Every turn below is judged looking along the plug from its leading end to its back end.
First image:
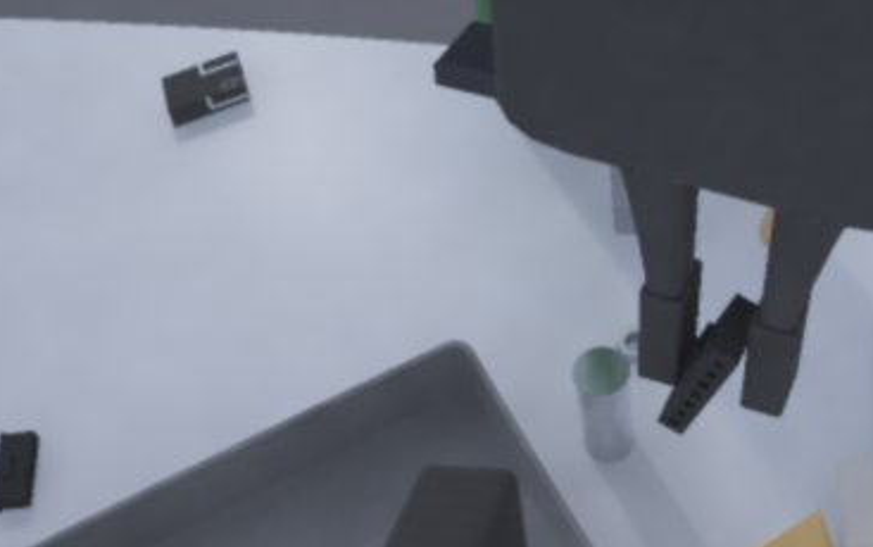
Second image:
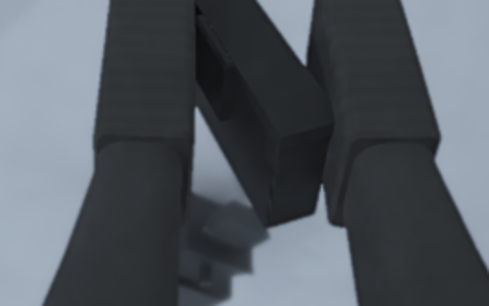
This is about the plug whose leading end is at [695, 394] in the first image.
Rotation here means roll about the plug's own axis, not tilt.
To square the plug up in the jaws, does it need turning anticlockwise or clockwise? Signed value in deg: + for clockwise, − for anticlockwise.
-21
